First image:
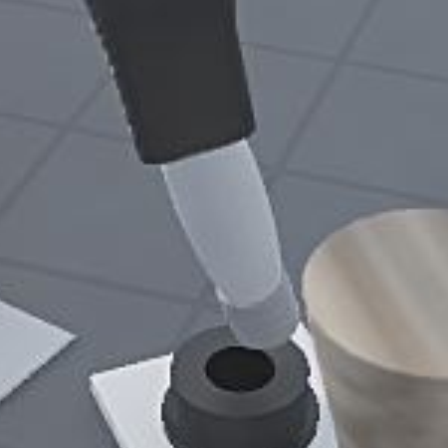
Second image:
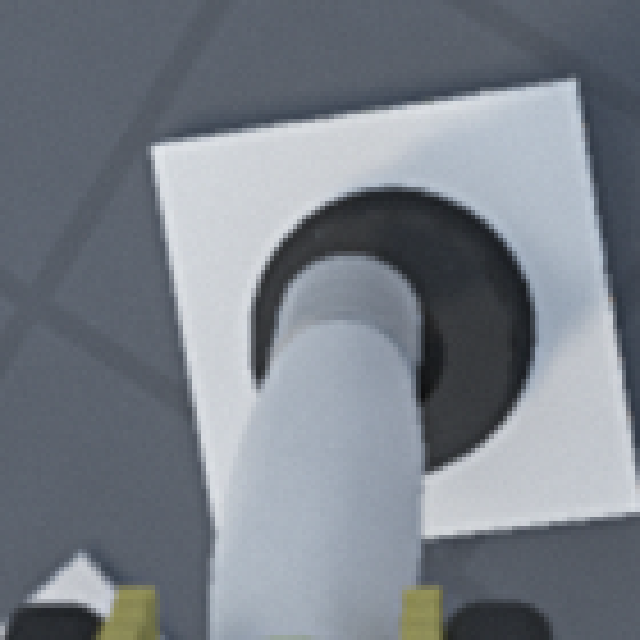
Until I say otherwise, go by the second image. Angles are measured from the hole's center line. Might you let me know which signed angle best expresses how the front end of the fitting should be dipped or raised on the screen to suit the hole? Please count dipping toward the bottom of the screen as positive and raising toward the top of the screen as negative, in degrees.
+17°

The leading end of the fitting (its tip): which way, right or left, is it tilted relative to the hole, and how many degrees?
Left, 4°

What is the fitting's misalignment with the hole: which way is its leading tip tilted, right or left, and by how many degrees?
Left, 4 degrees

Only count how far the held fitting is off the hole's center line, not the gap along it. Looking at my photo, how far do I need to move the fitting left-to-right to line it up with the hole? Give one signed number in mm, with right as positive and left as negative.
+1.4 mm

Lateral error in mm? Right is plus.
-1.4 mm

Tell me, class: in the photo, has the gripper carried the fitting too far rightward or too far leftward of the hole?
It has carried it too far leftward.

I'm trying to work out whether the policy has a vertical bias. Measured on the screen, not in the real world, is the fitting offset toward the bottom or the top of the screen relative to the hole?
Top
